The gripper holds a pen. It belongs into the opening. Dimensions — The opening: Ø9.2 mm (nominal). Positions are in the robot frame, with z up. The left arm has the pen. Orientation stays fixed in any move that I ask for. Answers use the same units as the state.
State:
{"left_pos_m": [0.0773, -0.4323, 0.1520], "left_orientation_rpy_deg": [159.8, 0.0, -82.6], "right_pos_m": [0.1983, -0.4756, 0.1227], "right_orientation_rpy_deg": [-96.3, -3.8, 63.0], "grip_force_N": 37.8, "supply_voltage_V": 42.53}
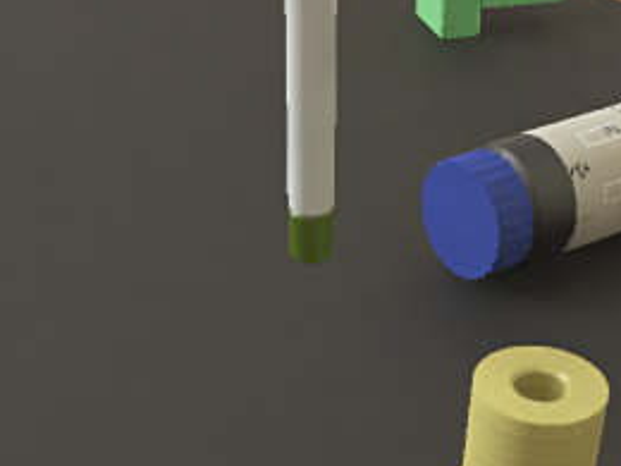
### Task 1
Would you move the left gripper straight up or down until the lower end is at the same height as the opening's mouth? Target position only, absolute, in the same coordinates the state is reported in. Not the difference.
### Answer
[0.0773, -0.4323, 0.1397]

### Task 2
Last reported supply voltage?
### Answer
42.53 V

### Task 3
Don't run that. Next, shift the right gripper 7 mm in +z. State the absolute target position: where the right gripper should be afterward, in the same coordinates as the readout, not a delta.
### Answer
[0.1983, -0.4756, 0.1297]
